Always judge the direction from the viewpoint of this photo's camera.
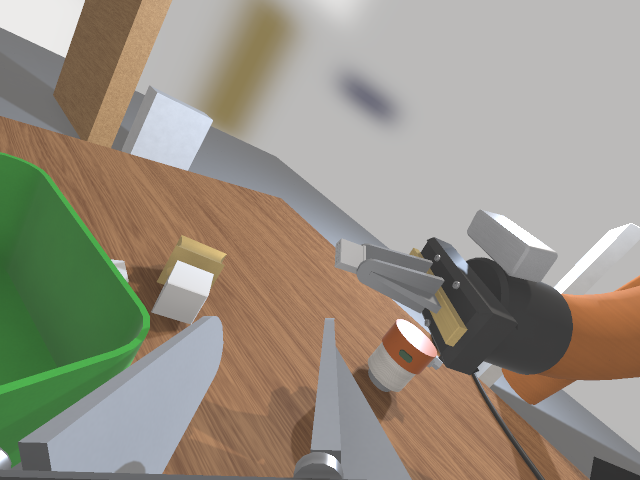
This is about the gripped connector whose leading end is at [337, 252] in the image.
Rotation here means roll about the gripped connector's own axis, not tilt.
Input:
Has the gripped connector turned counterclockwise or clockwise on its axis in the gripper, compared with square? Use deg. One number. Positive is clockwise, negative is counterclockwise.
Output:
28
